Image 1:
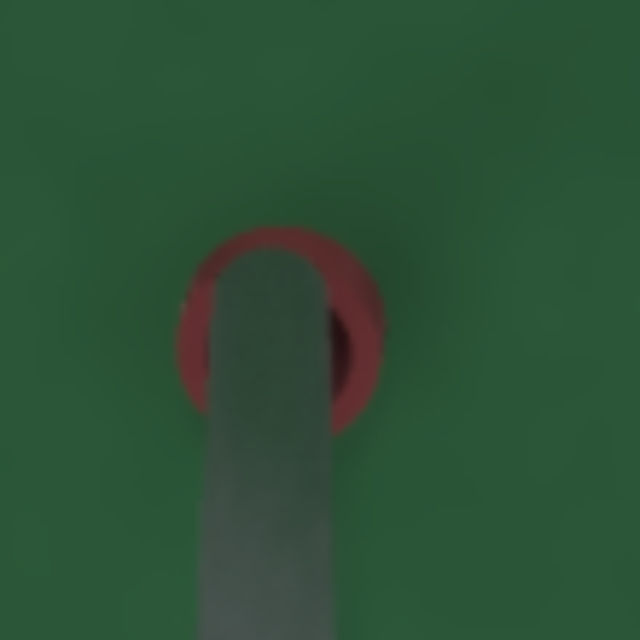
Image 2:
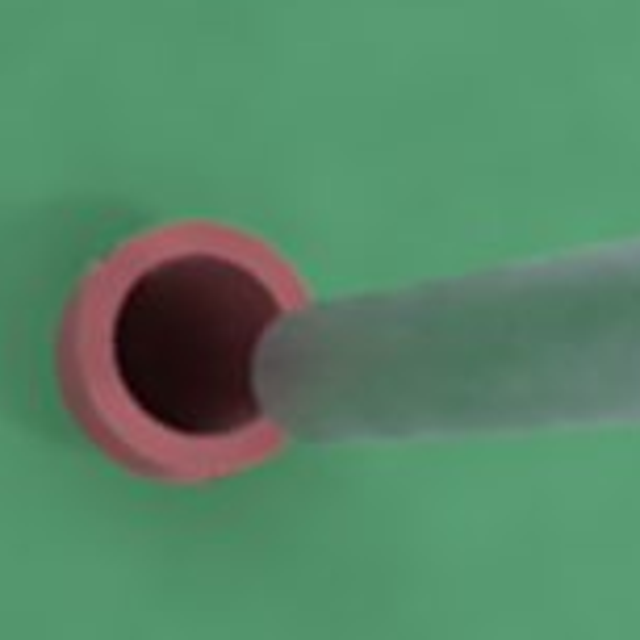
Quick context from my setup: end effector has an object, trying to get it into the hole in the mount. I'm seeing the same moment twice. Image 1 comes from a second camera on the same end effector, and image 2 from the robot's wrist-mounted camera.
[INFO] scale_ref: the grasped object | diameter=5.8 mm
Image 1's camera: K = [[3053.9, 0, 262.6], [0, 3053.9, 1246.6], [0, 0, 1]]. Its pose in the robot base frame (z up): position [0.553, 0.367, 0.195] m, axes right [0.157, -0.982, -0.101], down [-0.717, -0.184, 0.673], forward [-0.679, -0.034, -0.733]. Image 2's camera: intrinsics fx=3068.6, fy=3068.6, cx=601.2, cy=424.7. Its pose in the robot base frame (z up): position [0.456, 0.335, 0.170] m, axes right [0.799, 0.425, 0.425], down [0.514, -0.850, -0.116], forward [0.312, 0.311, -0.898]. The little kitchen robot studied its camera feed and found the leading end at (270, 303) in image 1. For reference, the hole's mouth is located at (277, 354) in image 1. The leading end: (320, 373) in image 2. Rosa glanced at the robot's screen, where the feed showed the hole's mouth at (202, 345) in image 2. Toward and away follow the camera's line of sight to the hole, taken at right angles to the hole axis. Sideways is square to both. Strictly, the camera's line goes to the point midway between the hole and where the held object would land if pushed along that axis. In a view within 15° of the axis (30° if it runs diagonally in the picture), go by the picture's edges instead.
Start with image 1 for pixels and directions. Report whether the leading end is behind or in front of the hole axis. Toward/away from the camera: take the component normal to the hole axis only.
in front
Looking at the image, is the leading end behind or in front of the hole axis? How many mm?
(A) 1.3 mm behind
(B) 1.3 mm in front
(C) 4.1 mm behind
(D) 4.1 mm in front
D
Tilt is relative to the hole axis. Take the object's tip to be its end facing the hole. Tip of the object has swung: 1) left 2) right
1
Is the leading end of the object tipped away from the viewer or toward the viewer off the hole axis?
away
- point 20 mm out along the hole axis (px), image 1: (235, 555)
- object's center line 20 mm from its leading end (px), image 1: (267, 503)
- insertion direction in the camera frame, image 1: [0.10, -0.67, 0.73]
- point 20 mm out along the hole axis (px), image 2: (378, 265)
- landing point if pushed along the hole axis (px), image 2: (295, 383)
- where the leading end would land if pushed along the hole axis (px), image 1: (276, 275)
